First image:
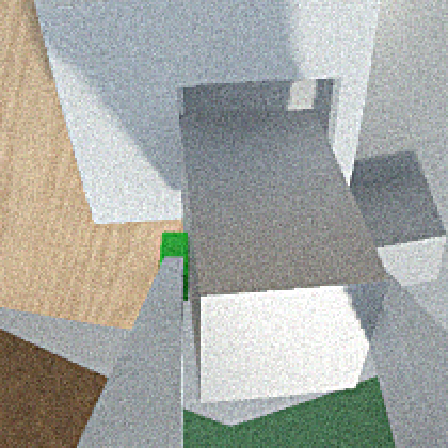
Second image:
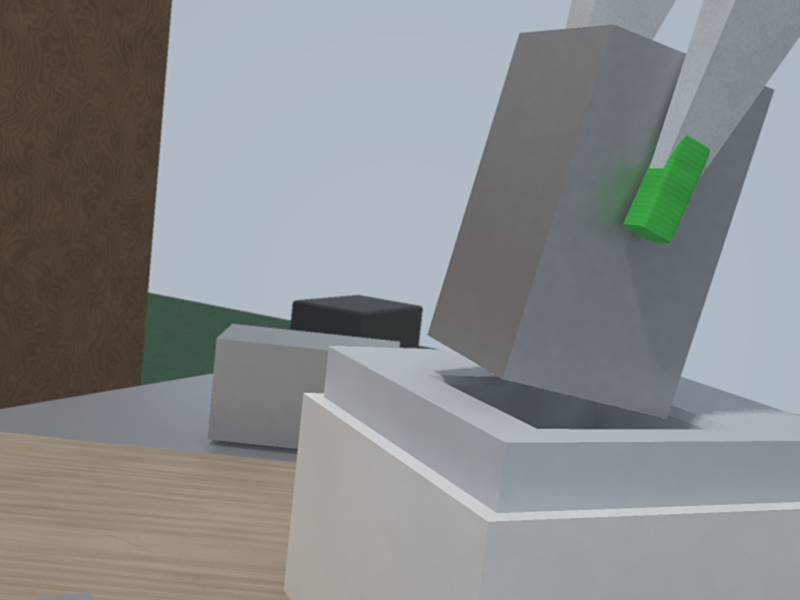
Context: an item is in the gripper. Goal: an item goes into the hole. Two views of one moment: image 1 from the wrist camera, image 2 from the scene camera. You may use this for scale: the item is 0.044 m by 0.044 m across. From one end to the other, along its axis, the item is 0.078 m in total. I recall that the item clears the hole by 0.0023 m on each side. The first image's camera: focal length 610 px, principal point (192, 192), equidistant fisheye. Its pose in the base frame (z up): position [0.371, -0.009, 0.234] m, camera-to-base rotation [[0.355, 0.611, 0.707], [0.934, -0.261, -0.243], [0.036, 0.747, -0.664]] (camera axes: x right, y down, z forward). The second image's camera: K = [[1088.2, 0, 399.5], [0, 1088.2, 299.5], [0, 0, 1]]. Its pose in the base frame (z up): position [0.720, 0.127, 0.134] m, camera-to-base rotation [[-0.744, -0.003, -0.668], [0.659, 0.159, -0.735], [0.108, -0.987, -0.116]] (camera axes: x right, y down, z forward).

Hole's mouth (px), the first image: (258, 141)
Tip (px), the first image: (244, 166)
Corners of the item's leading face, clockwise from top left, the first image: (179, 114), (313, 108), (301, 211), (182, 218)
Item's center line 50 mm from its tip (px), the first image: (269, 269)
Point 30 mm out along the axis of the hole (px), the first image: (269, 208)
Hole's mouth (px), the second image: (574, 400)
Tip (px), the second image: (541, 375)
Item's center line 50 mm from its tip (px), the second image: (604, 175)
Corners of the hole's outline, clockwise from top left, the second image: (438, 377), (600, 380), (722, 427), (540, 426)
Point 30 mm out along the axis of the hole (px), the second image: (590, 276)
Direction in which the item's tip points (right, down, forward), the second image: [-0.29, 0.95, 0.08]
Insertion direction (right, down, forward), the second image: [-0.11, 0.99, 0.12]
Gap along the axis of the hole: 5.0 mm
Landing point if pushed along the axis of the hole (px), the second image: (539, 395)
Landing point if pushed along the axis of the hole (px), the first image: (243, 156)
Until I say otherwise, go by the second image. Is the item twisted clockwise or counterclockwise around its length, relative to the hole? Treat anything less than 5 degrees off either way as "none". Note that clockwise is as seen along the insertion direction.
none
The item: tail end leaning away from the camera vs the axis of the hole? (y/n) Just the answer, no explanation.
Yes
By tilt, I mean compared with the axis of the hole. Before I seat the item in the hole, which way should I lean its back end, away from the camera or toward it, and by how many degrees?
Toward the camera, by 3 degrees.
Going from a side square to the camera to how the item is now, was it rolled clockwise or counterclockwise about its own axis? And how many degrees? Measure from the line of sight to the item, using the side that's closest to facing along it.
Counterclockwise, 31 degrees
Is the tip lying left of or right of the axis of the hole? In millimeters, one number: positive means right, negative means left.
-8.5
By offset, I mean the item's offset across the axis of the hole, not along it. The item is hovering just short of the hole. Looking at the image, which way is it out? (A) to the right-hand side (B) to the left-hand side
B
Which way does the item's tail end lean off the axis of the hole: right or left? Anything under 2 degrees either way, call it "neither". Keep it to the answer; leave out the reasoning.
Right
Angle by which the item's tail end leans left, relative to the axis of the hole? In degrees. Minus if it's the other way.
-10
